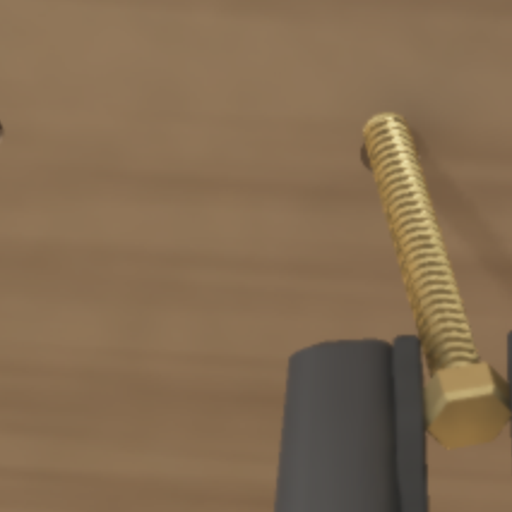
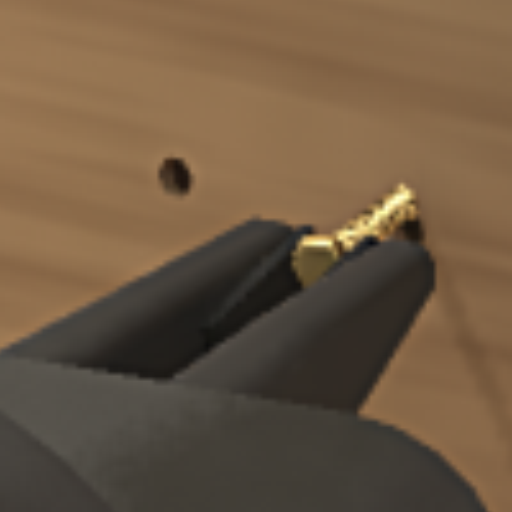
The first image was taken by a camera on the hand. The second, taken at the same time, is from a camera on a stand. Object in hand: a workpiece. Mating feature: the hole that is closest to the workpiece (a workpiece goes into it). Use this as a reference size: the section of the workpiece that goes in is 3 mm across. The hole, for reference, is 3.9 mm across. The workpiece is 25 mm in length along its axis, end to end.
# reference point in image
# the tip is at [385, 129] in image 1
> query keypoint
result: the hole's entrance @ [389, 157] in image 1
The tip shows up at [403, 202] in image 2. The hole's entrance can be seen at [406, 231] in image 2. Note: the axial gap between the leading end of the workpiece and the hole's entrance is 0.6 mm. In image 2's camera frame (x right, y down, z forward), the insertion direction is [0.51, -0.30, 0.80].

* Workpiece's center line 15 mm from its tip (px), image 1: [433, 293]
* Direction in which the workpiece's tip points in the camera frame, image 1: [-0.26, -0.74, 0.63]
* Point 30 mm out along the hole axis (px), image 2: [203, 294]
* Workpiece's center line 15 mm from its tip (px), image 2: [352, 240]
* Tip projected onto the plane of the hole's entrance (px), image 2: [407, 201]
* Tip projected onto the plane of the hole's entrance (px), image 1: [386, 123]

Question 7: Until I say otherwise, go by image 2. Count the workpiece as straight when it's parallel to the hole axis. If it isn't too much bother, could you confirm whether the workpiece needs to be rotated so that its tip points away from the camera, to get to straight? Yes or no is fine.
No

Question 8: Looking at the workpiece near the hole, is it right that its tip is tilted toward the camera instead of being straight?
No

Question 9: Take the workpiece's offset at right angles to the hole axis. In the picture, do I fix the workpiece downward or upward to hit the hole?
Fix it downward in the picture.

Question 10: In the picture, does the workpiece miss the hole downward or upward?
It misses upward in the picture.

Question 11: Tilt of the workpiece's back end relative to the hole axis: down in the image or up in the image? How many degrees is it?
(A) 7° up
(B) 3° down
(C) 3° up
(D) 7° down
D

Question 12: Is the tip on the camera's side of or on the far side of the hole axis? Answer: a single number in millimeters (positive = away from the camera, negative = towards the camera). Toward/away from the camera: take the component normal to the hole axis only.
-1

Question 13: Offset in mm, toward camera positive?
1 mm
